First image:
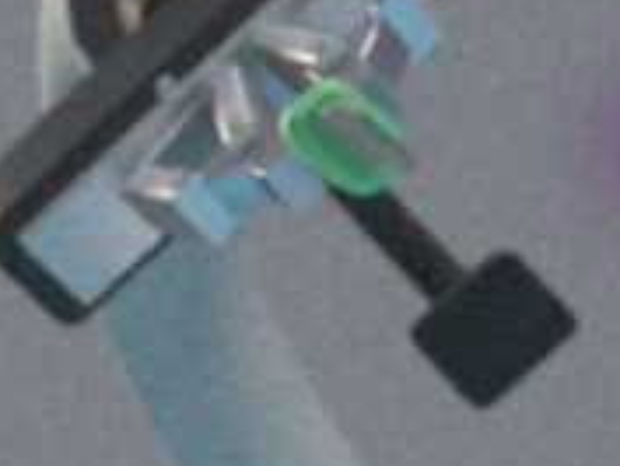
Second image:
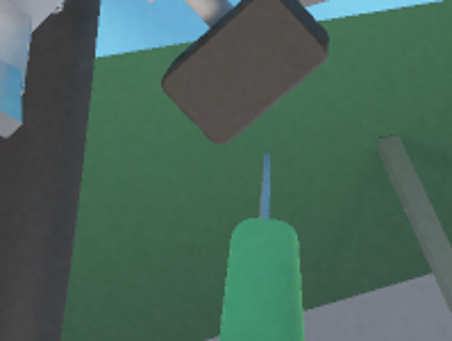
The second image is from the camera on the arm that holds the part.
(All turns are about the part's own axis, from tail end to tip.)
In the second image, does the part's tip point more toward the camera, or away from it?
away
